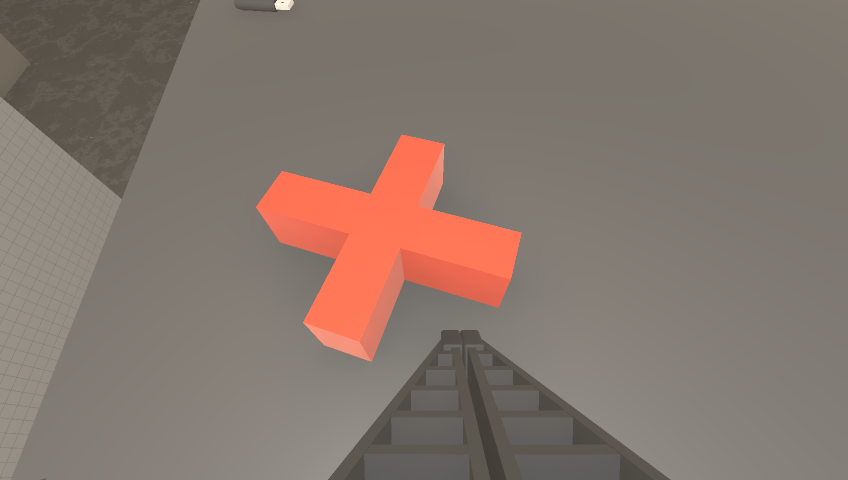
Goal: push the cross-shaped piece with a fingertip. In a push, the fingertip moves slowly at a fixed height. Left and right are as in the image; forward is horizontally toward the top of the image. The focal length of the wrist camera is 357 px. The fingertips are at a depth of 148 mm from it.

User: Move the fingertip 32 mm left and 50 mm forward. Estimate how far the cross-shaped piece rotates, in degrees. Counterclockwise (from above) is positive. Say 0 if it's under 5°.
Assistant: 0
